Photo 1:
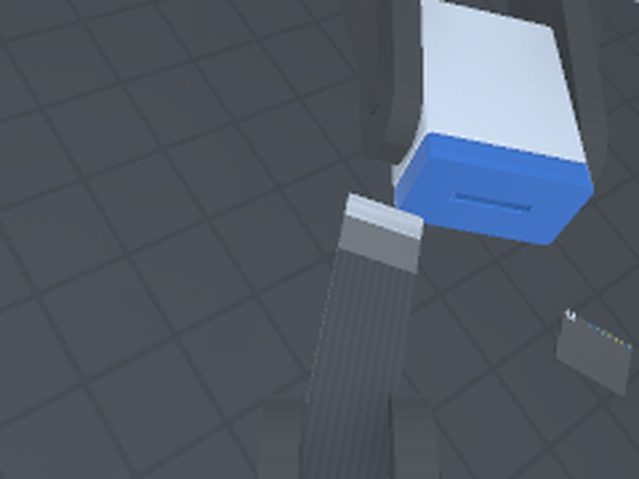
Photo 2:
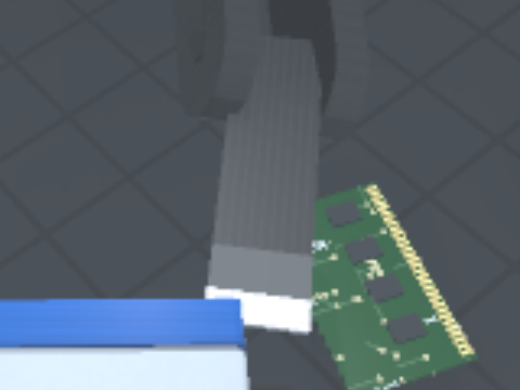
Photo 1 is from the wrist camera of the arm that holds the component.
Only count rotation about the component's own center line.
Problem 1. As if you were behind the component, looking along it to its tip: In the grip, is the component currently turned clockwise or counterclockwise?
clockwise

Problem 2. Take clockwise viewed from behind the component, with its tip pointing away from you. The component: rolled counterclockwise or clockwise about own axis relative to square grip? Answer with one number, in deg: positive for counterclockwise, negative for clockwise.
-19.4

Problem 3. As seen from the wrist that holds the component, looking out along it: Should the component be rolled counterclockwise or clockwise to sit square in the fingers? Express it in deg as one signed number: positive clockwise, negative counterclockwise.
-19.4
